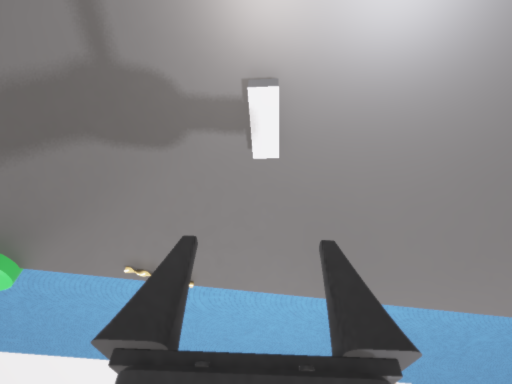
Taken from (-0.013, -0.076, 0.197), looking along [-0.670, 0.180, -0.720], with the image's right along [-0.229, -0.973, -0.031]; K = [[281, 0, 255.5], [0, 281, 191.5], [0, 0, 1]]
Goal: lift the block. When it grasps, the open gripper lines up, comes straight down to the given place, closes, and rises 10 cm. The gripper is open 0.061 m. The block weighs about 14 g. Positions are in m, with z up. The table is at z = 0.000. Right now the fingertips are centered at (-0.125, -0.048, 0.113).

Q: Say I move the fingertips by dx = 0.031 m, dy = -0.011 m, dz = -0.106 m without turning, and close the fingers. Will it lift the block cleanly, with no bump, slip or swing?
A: Yes.
